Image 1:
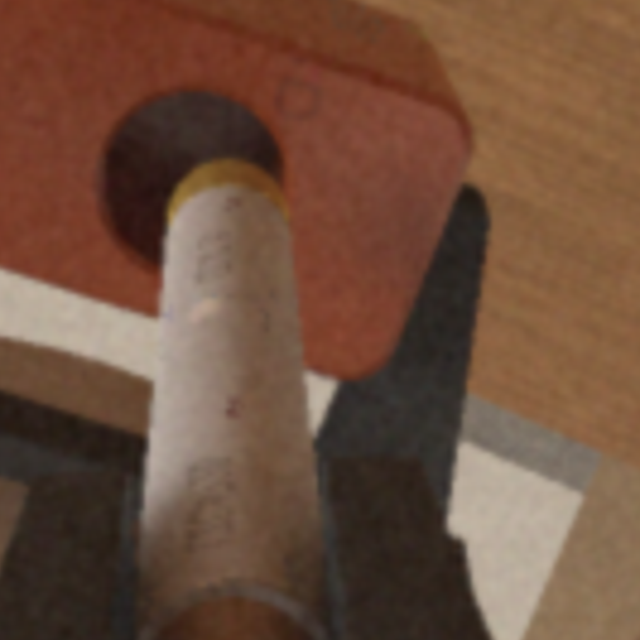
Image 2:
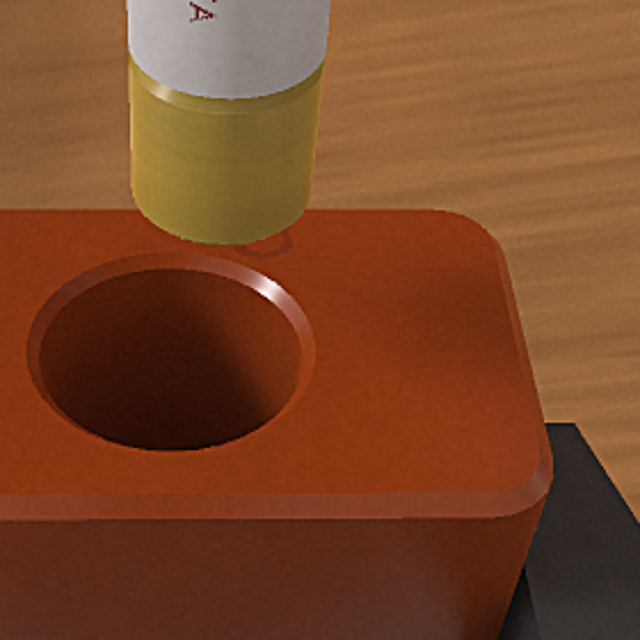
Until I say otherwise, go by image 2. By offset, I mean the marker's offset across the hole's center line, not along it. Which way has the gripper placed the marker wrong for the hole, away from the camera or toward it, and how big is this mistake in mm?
Away from the camera, 1.3 mm.

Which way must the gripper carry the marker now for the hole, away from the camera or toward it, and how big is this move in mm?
Toward the camera, 1.3 mm.

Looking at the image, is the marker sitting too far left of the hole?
No
